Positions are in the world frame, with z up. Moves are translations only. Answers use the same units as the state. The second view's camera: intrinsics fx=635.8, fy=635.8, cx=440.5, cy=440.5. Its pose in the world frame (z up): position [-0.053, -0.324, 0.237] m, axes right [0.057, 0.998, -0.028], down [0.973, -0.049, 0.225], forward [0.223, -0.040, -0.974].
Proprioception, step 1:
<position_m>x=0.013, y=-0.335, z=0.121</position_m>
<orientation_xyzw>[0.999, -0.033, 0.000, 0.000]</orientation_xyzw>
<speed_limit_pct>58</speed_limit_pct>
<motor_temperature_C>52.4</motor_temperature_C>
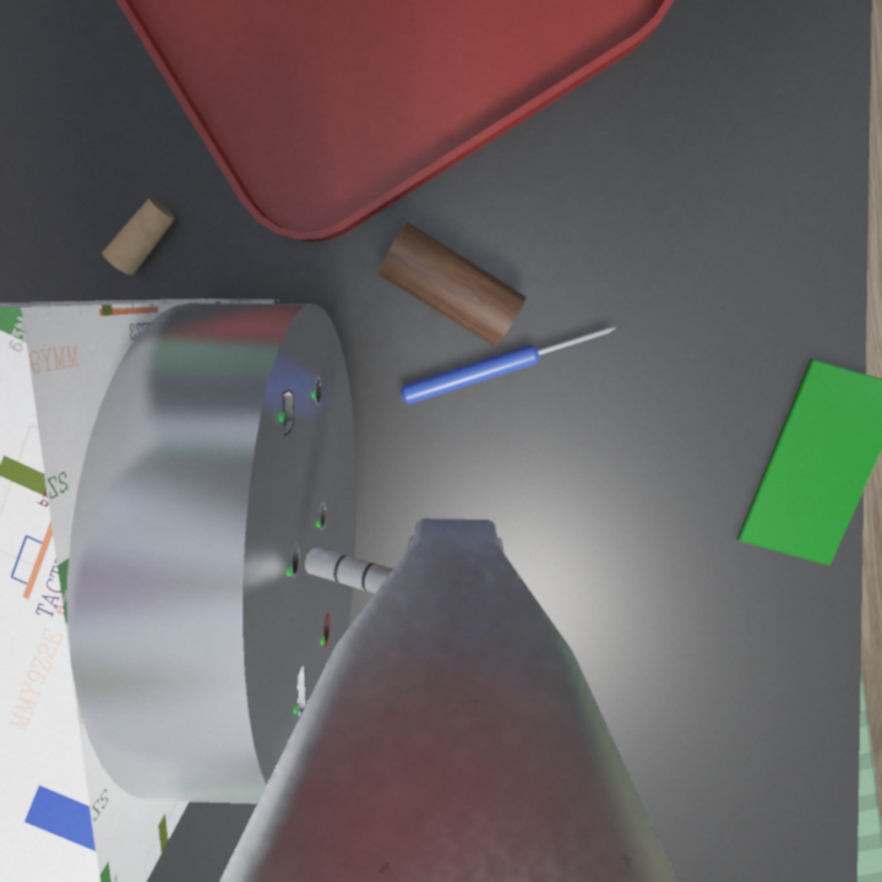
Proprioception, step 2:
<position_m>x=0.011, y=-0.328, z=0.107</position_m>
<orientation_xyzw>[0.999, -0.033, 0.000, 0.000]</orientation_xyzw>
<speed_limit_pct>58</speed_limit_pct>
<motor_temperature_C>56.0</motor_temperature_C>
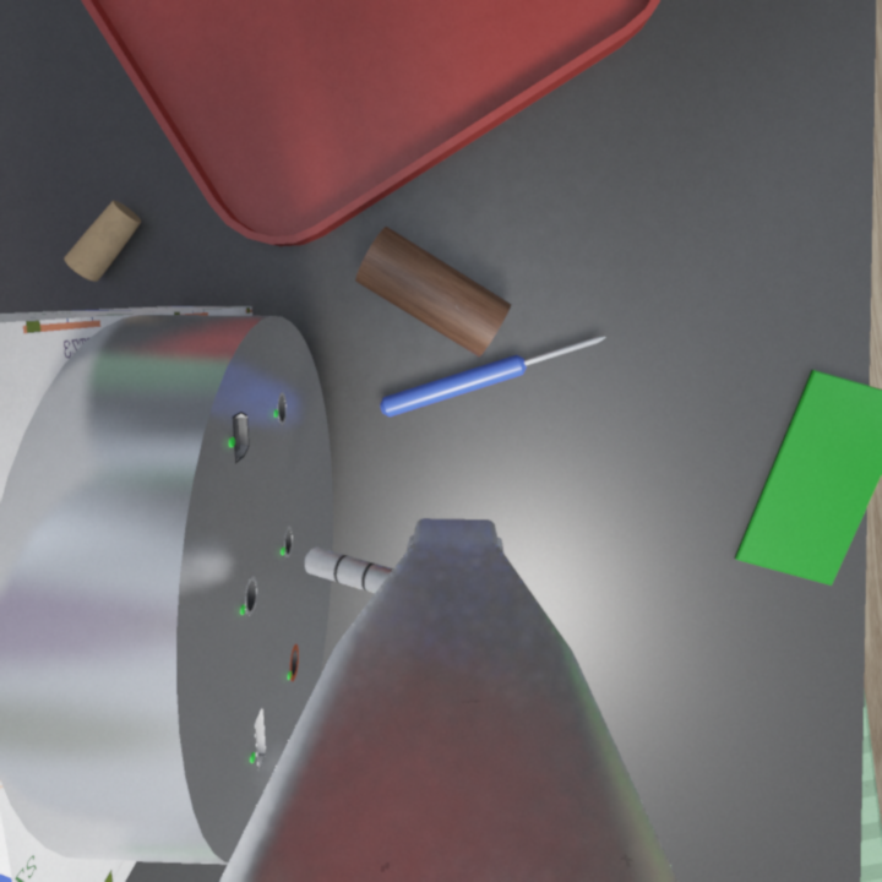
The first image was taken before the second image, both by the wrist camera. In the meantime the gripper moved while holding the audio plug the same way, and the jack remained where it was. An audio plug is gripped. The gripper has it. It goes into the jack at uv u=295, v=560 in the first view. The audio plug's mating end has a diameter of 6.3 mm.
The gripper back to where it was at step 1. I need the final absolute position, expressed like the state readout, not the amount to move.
x=0.013, y=-0.335, z=0.121
